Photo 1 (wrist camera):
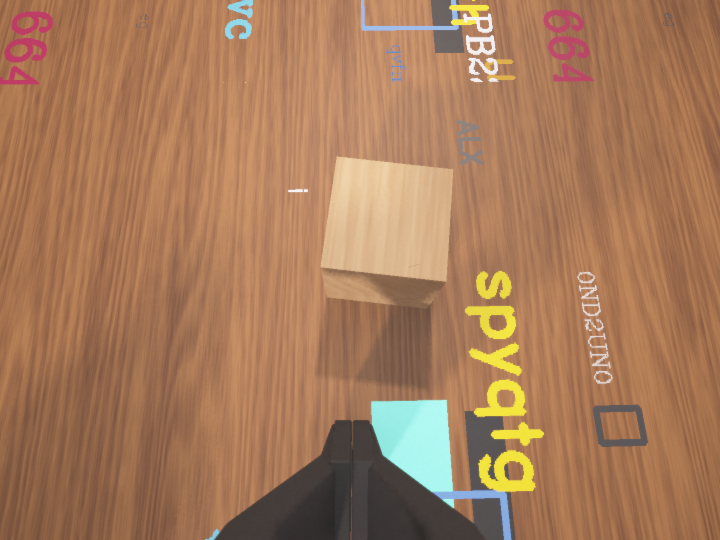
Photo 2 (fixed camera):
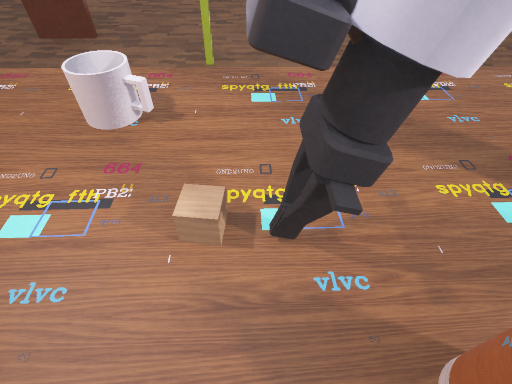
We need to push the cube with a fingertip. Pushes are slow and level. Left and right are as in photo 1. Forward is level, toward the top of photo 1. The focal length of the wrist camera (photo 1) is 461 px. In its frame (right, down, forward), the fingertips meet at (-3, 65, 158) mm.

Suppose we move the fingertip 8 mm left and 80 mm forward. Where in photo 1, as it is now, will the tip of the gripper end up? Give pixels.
(332, 238)

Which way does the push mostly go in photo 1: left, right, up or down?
up

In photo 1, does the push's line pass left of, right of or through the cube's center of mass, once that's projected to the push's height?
Left of it

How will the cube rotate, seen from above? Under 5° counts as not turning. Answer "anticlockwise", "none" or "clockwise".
clockwise

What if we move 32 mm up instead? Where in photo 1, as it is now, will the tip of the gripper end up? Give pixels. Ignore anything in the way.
(351, 469)
